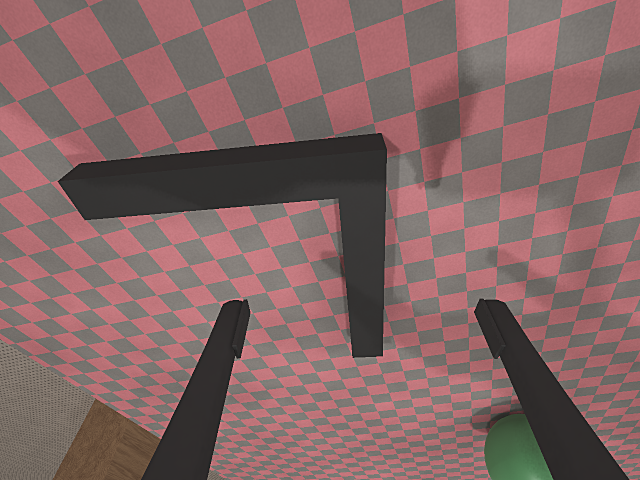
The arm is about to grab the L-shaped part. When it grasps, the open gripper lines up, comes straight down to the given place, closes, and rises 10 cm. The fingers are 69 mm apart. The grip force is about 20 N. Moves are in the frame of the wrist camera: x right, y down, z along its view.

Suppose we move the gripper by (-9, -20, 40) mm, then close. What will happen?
It's held firmly, and lifts cleanly.

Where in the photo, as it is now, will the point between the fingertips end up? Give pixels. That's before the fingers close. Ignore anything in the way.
(329, 240)

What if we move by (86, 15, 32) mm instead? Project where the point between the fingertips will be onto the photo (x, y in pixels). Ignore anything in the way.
(567, 325)

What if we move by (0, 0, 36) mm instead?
(350, 288)
